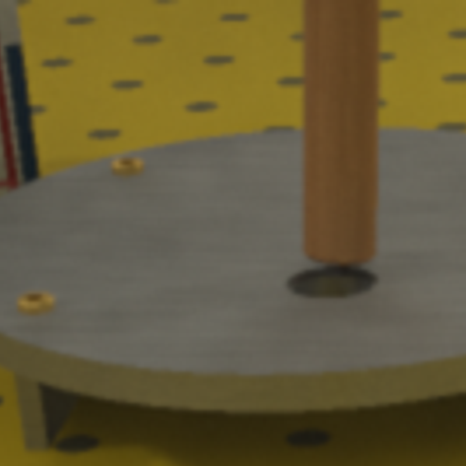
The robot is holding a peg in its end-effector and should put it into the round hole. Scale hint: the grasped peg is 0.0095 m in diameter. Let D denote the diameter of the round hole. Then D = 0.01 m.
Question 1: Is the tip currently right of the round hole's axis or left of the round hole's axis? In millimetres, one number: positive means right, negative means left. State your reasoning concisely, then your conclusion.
Tip at (339, 257), round hole at (332, 282)
Gap along the axis ≈ 1.6 mm
Pushed straight in, it lands at (340, 268)
Its miss has a component of 9.7 px right
Scale that way ≈ 7.79 px/mm
Offset = 9.7 / 7.79 = 1.2 mm
Answer: 1.2
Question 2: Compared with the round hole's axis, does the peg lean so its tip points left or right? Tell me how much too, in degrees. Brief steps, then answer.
Tip at (339, 257)
30 mm back along its center line: (342, 19)
If it were straight, that would be at (321, 23)
The difference has a component of 21.1 px right
At about 8.09 px/mm, that's 21.1 / 8.09 = 2.6 mm
Its back end leans asin(2.6 / 30) = 5° that way, so its tip points left
Answer: Left, 5°
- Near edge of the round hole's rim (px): (333, 295)
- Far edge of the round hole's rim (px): (331, 269)
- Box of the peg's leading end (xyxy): [307, 248, 371, 265]
